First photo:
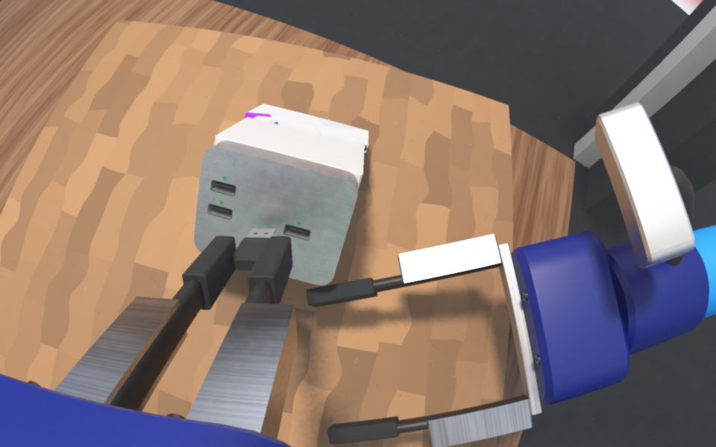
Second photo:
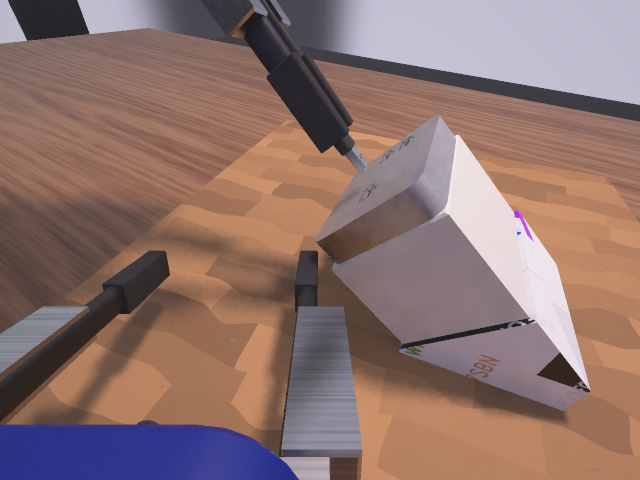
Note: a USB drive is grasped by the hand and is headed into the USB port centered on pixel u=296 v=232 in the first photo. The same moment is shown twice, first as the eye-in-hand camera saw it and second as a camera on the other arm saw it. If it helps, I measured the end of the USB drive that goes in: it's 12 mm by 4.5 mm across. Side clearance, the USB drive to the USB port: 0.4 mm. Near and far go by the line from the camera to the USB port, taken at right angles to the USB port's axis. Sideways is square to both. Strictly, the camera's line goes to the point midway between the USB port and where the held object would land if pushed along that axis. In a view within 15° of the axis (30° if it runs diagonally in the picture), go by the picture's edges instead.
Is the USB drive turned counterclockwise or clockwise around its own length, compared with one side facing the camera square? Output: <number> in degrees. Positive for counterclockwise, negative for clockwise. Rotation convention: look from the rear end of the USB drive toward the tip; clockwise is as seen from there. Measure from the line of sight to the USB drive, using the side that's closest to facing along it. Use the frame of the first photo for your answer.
+31

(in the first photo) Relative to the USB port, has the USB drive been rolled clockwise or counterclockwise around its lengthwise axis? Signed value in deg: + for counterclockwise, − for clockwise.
+16

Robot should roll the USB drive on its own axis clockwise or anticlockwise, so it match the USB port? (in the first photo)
clockwise

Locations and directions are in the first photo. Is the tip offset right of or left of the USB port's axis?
Left

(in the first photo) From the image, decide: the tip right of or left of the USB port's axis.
Left

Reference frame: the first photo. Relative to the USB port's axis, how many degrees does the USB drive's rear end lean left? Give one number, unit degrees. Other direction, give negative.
0

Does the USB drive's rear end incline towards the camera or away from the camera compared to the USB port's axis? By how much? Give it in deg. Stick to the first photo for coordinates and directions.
0°
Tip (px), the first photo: [264, 232]
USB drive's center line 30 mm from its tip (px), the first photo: [247, 263]
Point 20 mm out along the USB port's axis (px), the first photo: [289, 251]
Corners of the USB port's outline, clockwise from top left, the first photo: [285, 224], [310, 231], [308, 239], [284, 233]
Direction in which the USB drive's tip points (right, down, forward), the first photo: [0.03, -0.42, 0.91]
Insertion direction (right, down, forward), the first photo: [0.03, -0.42, 0.91]
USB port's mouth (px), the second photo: [367, 192]
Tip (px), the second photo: [364, 167]
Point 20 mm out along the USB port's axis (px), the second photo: [339, 160]
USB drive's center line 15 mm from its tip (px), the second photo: [345, 144]
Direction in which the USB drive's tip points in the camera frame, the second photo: [0.67, 0.70, 0.25]
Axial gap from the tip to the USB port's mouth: 7.5 mm
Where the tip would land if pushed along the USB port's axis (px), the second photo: [373, 178]
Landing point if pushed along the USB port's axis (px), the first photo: [267, 226]
